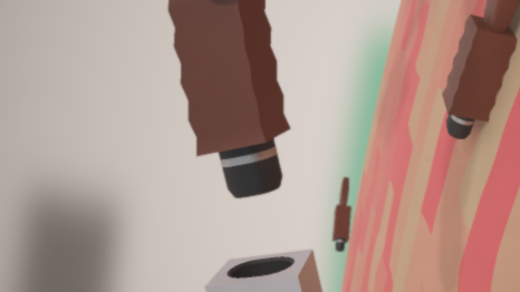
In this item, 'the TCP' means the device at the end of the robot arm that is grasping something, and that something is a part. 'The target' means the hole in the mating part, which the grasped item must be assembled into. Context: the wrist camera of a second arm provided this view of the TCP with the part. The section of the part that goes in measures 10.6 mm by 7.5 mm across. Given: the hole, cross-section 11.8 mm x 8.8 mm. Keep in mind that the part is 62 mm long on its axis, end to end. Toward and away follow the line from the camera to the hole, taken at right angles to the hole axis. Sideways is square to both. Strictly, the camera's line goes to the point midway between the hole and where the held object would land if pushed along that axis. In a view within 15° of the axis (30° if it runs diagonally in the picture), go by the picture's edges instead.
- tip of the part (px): (257, 191)
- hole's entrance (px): (260, 267)
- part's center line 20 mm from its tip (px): (231, 79)
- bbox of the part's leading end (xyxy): [234, 185, 280, 198]
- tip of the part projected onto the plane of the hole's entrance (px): (272, 262)
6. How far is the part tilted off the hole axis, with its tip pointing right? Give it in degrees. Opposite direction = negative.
3
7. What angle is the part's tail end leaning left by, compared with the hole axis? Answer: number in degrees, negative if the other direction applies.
3
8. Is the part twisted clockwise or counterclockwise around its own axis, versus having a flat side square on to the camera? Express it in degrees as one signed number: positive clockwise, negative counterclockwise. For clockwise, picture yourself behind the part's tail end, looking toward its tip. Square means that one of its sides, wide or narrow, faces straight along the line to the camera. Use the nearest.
25
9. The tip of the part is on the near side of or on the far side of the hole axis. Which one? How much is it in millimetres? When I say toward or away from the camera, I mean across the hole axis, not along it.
1.0 mm to the far side
